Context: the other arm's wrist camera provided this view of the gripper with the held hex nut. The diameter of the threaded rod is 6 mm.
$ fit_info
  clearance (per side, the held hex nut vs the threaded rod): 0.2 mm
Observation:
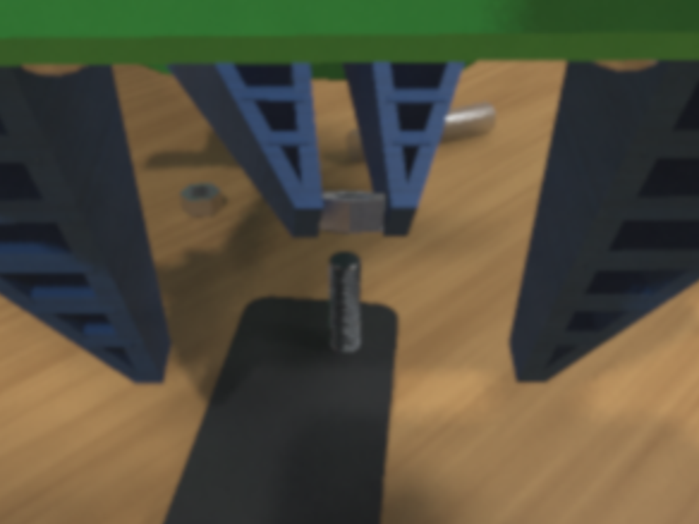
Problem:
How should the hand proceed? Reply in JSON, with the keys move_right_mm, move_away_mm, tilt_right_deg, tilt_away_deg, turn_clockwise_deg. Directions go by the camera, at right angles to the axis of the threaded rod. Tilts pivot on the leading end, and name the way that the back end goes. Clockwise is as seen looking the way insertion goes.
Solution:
{"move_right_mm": -1.3, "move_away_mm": 9.8, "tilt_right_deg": -1, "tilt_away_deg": -20, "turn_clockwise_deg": 0}
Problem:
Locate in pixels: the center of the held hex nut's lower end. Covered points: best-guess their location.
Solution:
x=352, y=228
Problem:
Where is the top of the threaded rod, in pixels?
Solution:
x=344, y=259
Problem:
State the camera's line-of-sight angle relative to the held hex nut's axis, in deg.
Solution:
79°
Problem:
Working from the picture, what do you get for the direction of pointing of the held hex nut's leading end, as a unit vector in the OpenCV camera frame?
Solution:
[-0.01, 0.95, 0.32]
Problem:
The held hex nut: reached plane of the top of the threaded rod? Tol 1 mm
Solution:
no
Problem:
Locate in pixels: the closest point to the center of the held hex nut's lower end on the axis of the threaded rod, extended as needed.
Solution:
x=344, y=198
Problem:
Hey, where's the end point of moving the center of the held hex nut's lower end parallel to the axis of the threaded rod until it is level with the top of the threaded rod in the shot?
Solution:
x=352, y=291
